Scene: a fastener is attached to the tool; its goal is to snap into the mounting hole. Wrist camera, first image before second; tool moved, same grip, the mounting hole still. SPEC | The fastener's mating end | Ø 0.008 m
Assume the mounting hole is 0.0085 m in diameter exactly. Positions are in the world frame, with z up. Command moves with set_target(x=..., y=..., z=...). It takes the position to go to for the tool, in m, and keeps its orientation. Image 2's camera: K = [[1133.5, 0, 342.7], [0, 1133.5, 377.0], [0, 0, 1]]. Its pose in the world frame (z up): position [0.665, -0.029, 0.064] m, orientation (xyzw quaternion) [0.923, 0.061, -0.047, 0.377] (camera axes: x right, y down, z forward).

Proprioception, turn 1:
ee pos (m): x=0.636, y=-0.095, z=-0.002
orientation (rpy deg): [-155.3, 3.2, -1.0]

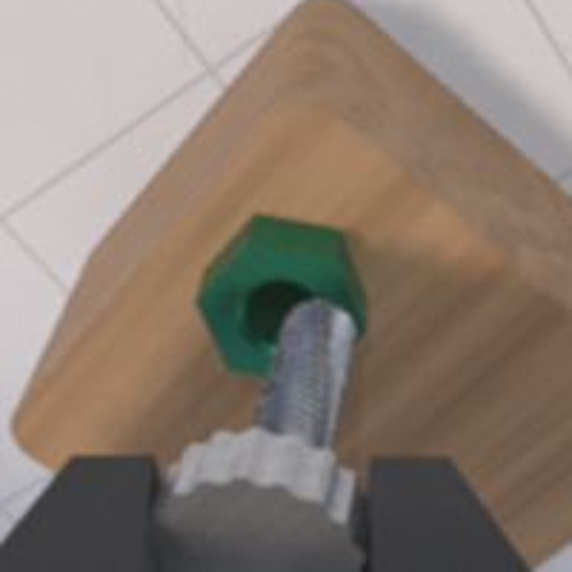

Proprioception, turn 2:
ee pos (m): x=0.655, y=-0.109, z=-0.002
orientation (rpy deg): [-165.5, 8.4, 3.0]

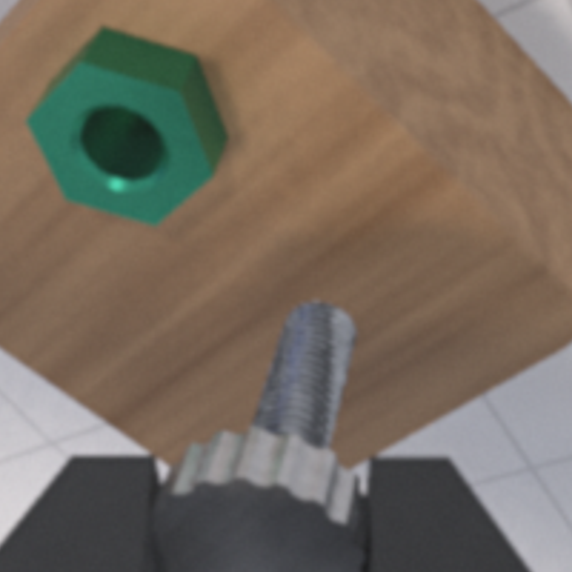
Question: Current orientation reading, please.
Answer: [-165.5, 8.4, 3.0]
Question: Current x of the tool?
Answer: 0.655
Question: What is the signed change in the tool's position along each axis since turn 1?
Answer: x=0.019, y=-0.014, z=0.000
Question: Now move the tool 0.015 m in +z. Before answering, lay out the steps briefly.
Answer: Now at x=0.655, y=-0.109, z=-0.002
Move by x=0.000, y=0.000, z=0.015
x: 0.655 + 0.000 = 0.655
y: -0.109 + 0.000 = -0.109
z: -0.002 + 0.015 = 0.013
So: set_target(x=0.655, y=-0.109, z=0.013)
